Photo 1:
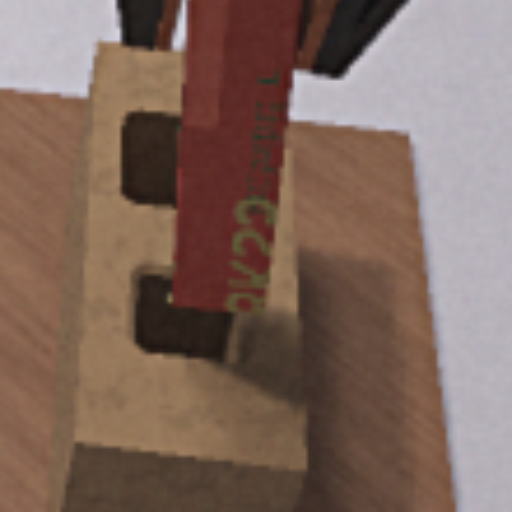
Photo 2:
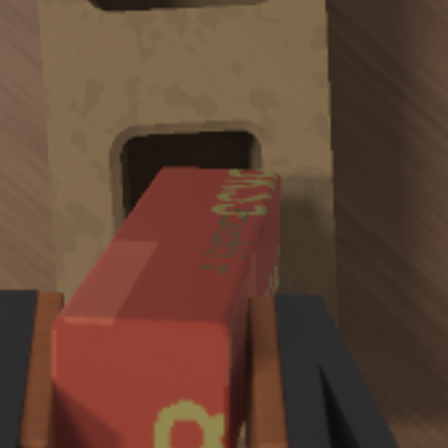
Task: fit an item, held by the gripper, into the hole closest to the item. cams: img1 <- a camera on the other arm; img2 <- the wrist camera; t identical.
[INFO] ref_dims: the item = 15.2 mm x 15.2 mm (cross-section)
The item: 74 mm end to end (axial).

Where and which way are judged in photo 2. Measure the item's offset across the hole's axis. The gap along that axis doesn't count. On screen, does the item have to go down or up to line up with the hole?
Up
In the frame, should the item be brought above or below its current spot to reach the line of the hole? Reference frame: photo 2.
Above
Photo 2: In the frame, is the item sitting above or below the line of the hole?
Below
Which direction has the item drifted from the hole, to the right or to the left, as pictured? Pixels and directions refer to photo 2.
It has drifted to the right.
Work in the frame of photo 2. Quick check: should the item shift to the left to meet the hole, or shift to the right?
It should shift to the left.
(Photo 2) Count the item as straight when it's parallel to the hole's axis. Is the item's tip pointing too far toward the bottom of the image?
No
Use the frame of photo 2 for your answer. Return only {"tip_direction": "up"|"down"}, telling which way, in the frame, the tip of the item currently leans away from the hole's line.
{"tip_direction": "up"}
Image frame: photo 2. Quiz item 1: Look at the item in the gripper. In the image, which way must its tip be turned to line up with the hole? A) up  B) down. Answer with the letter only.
B
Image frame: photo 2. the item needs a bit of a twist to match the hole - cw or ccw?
ccw
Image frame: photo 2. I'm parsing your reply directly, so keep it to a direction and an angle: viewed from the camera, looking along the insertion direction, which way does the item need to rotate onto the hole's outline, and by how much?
counterclockwise 4°
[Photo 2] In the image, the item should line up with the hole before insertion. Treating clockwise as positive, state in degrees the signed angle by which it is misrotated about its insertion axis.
+4°
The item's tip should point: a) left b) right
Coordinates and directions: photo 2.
a
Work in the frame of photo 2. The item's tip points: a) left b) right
b
